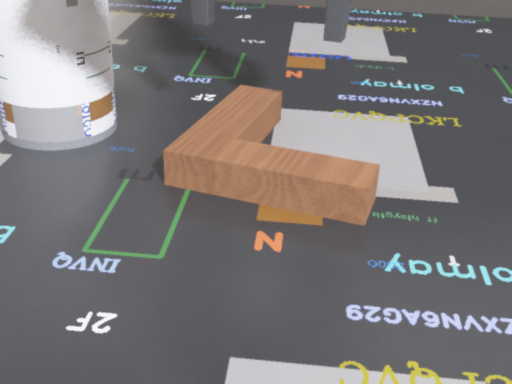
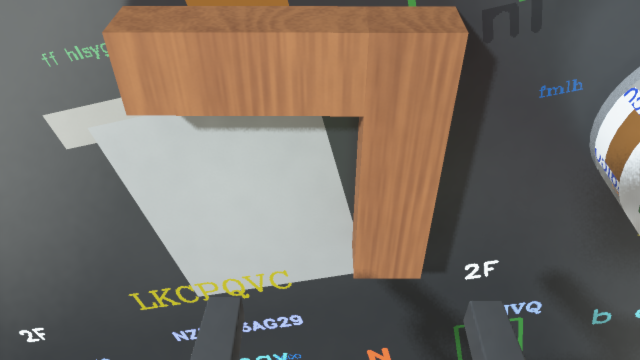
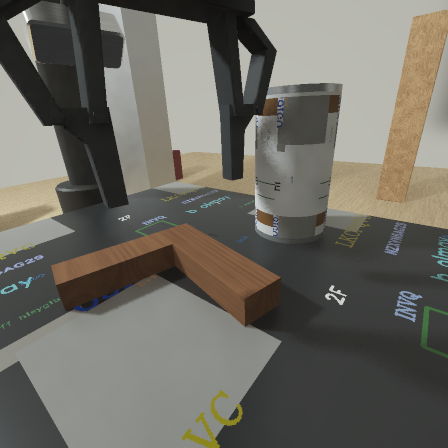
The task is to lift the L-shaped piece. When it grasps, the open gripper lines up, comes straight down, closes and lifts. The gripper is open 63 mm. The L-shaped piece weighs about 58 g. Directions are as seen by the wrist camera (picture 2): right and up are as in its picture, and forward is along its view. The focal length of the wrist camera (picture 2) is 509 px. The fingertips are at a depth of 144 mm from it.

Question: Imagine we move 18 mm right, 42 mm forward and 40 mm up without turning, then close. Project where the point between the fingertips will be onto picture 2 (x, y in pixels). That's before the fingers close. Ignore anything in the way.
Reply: (396, 171)

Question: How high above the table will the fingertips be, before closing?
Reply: 10 mm

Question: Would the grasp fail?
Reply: No.
